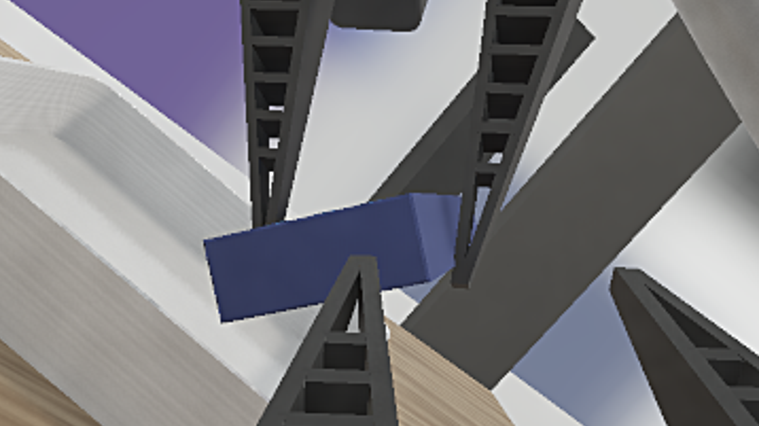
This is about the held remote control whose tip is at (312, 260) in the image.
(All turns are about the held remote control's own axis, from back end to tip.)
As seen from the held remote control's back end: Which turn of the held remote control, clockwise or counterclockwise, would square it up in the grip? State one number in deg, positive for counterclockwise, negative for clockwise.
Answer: +17
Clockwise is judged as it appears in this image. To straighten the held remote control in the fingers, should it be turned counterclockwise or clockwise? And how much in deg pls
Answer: clockwise, 17°
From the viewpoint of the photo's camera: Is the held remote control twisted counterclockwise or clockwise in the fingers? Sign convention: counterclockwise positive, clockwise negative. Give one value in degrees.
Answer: +17
